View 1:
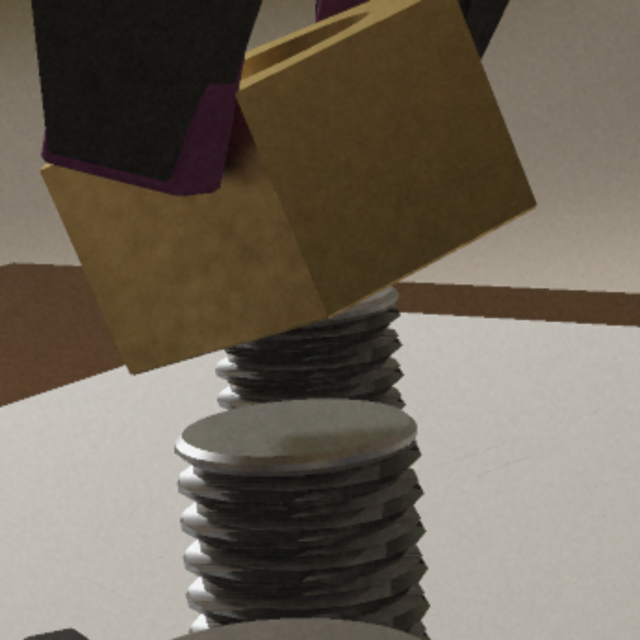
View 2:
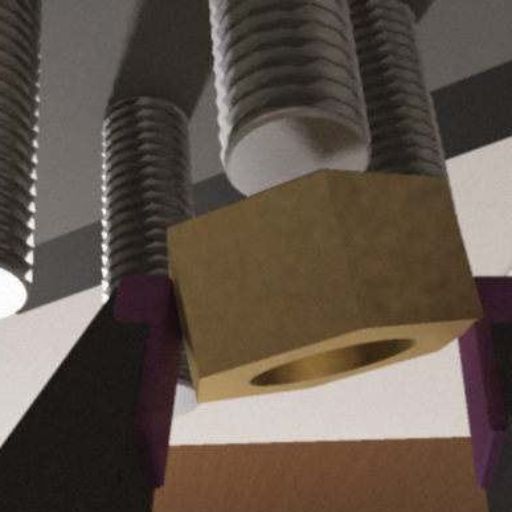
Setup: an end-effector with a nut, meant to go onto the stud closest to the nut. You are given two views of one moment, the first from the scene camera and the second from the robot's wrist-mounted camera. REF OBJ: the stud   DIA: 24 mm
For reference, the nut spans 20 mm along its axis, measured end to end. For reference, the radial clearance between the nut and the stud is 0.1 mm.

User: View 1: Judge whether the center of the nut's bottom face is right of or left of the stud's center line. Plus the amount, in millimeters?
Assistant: right, 4.2 mm
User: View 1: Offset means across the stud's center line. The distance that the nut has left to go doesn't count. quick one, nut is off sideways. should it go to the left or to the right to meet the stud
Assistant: to the left
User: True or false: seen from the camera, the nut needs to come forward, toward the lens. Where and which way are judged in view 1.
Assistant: False
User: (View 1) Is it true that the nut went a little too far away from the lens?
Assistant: No
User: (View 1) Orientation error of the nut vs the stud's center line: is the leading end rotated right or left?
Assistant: right
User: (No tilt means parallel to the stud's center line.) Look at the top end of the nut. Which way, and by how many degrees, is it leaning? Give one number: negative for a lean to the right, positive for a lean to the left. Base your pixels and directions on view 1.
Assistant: +19°
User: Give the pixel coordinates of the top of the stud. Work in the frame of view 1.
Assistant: (294, 426)
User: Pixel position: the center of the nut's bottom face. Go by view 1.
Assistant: (329, 272)
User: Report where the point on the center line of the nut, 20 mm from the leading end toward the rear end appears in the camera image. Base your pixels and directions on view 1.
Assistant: (246, 72)
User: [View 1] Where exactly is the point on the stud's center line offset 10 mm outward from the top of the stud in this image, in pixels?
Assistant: (287, 323)
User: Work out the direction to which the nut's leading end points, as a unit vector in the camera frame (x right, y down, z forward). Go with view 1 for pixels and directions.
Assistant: [0.42, 0.88, 0.21]
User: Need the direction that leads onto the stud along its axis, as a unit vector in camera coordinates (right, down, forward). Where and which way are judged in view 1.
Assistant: [0.11, 0.95, 0.28]
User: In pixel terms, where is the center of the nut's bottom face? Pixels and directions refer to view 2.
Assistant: (299, 227)
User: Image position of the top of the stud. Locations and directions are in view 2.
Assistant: (298, 164)
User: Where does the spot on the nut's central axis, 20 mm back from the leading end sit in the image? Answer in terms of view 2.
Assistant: (332, 360)
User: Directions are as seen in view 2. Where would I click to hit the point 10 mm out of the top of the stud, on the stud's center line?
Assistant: (304, 217)
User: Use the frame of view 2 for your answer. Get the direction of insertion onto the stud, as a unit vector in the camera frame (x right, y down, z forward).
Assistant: [-0.11, -0.89, 0.45]
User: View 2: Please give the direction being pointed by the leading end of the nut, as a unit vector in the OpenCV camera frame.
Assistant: [-0.23, -0.96, 0.16]
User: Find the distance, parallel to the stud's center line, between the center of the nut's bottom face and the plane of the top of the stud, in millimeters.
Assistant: 14.7 mm
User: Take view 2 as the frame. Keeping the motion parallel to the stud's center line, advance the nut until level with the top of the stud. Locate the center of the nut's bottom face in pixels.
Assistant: (290, 148)
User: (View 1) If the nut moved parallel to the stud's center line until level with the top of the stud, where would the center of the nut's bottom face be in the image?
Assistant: (338, 424)
